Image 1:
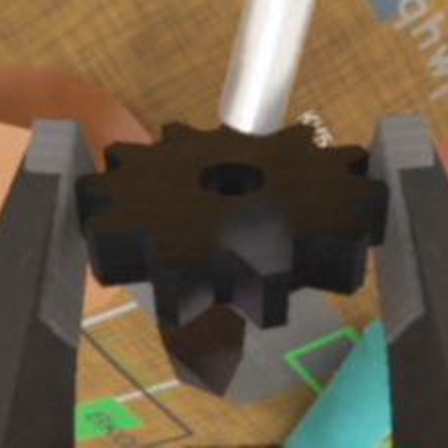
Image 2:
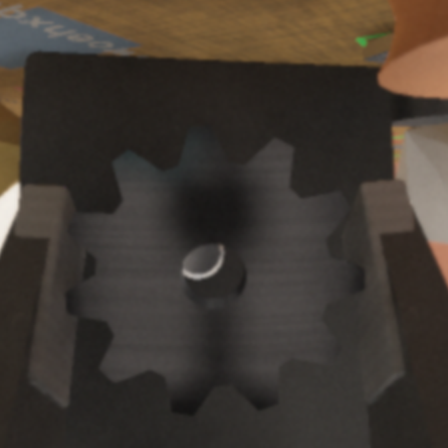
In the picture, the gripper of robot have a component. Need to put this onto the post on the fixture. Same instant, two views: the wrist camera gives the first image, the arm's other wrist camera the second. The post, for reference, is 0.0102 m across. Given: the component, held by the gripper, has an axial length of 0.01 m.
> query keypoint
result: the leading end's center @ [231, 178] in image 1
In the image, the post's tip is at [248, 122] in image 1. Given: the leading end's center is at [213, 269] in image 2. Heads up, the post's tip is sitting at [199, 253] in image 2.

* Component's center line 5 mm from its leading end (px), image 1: [231, 204]
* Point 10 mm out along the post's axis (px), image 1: [233, 176]
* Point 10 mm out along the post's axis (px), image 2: [211, 258]
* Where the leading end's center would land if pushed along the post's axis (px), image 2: [201, 263]
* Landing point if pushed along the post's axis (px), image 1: [245, 127]
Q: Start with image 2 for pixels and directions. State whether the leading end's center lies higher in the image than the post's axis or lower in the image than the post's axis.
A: Lower
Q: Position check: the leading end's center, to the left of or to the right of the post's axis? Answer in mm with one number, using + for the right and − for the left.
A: 0.5
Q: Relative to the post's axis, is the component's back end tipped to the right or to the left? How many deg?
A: Left, 13.8°
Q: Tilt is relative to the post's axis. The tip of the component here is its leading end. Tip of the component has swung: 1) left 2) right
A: 2
